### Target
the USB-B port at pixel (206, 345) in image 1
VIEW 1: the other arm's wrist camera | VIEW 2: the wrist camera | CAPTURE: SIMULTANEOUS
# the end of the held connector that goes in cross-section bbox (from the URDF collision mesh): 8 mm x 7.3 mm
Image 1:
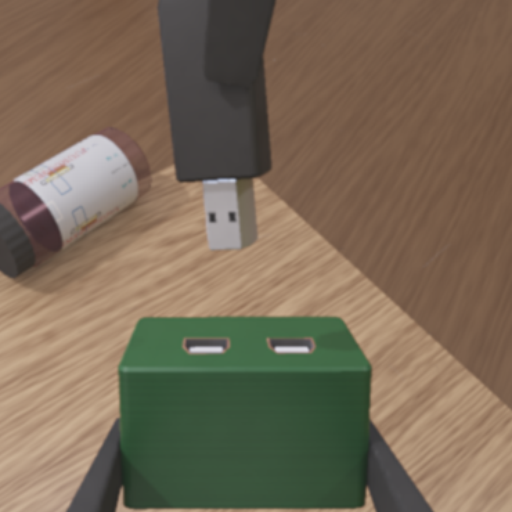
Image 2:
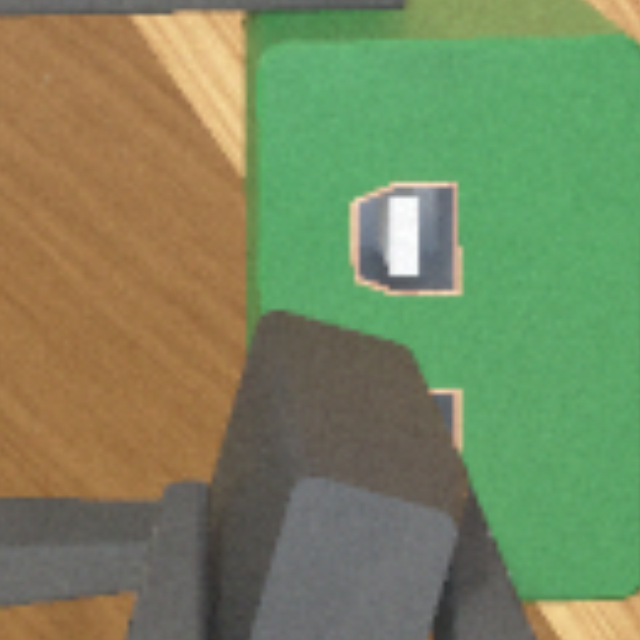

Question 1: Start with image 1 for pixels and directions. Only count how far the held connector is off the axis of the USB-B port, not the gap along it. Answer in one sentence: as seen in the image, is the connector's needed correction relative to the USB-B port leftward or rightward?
Its needed correction is leftward.
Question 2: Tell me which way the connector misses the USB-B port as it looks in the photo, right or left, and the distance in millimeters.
Right, 4.8 millimeters
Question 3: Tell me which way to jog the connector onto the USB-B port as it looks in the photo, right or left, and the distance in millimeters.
Left, 4.8 millimeters
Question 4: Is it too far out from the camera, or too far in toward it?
Too far in toward the camera, 10.1 mm.
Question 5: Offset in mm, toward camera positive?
10.1 mm
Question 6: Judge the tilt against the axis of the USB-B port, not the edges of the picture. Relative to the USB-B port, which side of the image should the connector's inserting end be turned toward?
Left
